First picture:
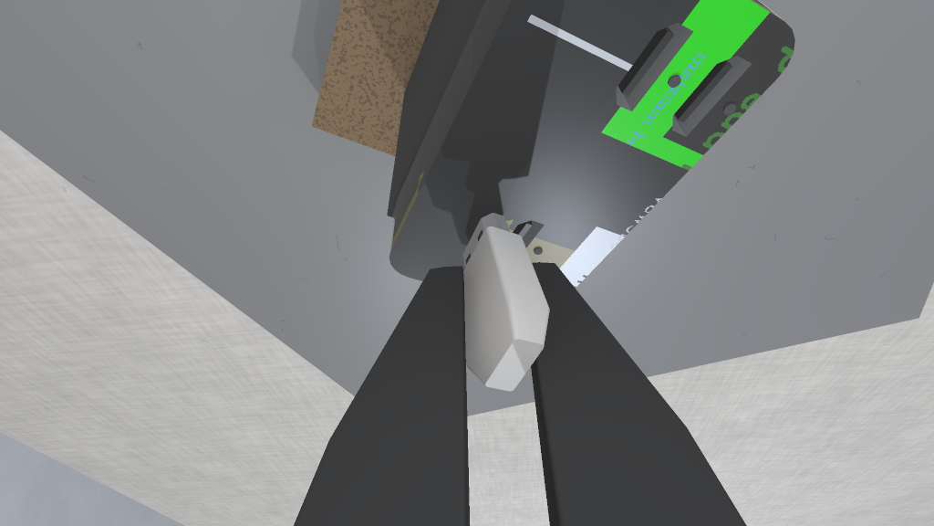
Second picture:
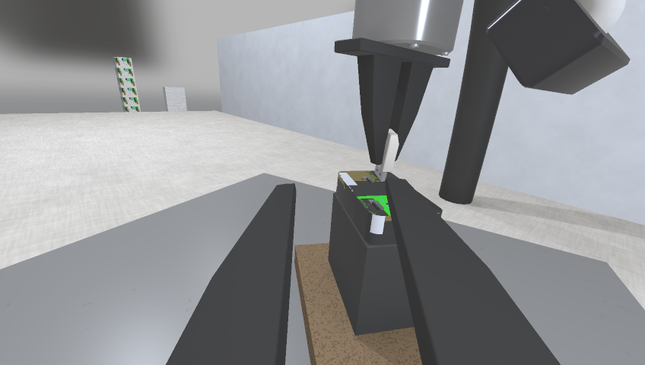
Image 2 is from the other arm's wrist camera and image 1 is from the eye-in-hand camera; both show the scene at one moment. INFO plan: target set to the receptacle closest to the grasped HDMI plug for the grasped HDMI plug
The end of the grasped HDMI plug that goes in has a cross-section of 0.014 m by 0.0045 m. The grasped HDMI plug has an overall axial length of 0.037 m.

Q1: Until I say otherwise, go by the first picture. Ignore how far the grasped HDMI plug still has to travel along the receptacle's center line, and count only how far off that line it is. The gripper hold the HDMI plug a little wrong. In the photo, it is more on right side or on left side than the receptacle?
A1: Left side
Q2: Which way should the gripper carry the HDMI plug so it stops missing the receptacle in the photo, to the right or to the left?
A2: It should carry it to the right.
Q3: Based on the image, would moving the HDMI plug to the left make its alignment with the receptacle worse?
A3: Yes
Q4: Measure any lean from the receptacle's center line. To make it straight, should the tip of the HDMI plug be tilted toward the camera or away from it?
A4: The tip should be tilted 9.9° toward the camera.
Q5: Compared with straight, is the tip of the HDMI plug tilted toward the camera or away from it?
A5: The tip is tilted 9.9° away from the camera.
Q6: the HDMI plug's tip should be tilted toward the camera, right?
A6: yes
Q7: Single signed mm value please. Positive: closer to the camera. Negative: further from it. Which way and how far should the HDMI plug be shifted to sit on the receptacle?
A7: -4
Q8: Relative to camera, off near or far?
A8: Near
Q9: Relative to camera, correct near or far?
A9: Far
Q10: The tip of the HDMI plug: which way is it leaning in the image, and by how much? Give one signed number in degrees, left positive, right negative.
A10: 6.8°
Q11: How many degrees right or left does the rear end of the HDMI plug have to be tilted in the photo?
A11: 6.8° left.
